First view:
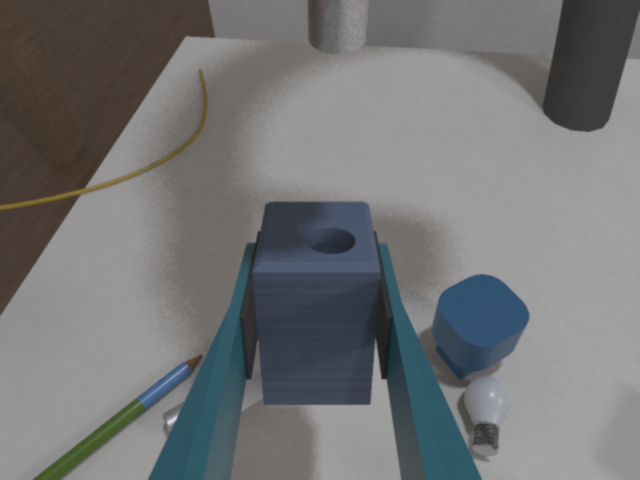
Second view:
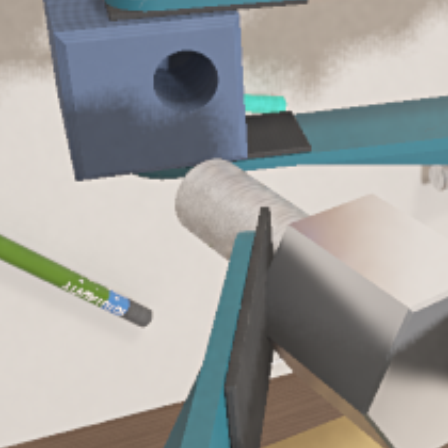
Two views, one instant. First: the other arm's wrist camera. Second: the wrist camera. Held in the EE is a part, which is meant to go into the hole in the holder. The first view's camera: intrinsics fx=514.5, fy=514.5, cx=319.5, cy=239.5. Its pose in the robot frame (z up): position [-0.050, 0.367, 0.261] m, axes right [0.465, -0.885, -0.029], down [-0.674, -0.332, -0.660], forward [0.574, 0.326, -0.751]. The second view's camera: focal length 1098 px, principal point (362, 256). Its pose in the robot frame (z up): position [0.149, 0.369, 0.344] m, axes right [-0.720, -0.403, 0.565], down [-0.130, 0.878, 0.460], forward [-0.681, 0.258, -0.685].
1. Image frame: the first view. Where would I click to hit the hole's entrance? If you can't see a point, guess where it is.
(331, 240)
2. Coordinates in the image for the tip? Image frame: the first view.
(336, 41)
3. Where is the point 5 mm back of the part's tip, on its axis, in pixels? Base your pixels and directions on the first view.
(337, 20)
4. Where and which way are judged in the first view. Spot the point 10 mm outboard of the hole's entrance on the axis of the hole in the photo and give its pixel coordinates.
(331, 207)
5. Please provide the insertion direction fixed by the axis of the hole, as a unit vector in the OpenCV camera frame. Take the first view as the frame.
[0.00, 0.85, 0.53]
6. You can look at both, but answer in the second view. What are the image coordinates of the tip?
(207, 194)
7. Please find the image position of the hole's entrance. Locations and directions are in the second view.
(186, 81)
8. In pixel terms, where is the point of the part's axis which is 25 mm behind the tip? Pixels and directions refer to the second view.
(296, 258)
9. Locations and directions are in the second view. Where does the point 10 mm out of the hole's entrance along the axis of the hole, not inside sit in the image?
(195, 100)
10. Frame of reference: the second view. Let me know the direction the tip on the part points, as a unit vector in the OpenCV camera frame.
[-0.62, -0.41, 0.67]
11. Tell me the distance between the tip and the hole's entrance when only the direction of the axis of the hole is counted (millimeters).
49
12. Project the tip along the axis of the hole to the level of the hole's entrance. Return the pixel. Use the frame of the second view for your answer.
(159, 80)
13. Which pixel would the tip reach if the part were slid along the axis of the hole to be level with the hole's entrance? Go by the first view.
(333, 230)
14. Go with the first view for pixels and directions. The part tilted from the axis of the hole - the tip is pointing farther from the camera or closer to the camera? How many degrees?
20° farther
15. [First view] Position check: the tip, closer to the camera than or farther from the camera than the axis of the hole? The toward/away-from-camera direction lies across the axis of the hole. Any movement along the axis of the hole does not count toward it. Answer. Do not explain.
Farther
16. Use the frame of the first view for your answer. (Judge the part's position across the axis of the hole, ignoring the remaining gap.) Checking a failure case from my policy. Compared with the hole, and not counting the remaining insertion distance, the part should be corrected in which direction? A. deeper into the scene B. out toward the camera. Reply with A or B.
B
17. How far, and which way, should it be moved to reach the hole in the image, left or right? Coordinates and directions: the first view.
1 mm left
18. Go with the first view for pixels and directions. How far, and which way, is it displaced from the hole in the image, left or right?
1 mm right
